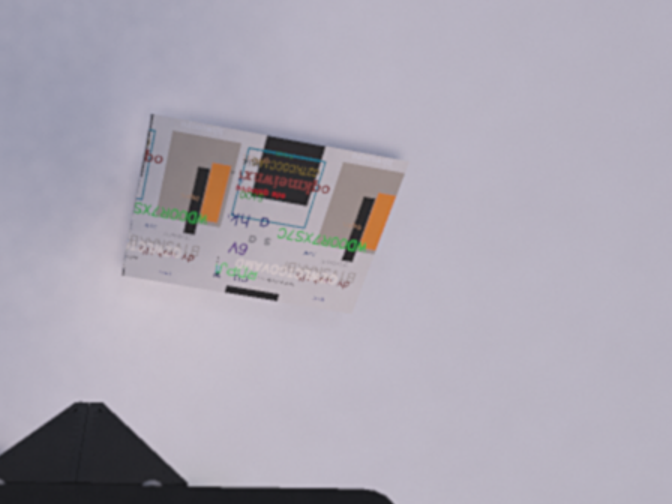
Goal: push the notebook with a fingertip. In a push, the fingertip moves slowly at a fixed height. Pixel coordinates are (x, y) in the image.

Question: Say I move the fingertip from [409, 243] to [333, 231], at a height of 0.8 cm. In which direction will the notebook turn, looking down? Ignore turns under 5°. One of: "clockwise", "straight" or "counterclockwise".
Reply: straight
